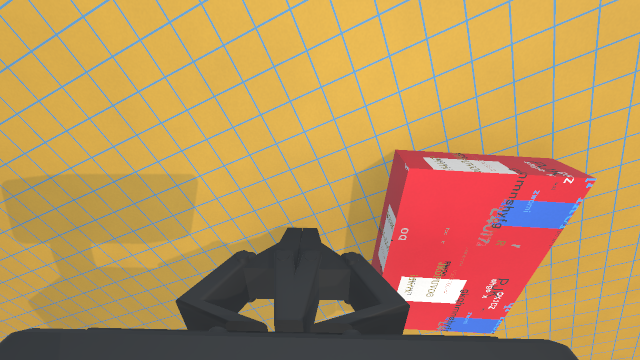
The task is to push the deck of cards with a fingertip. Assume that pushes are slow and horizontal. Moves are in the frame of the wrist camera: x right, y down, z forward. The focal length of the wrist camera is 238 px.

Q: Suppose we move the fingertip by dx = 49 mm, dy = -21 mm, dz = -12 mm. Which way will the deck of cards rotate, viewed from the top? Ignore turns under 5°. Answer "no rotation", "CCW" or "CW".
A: CW

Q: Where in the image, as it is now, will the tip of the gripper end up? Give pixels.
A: (419, 197)

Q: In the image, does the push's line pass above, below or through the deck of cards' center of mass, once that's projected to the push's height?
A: Above it
